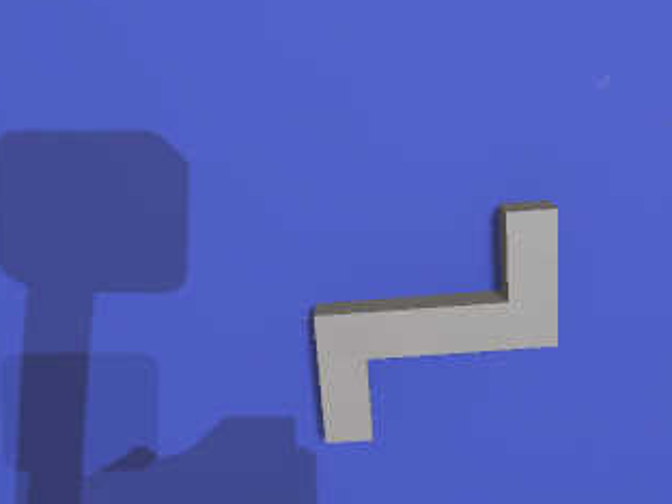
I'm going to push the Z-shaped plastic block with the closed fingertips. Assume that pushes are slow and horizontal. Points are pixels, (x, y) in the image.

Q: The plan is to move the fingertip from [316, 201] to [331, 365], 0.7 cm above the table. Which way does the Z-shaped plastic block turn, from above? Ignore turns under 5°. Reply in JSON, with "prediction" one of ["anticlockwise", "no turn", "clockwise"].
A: {"prediction": "anticlockwise"}
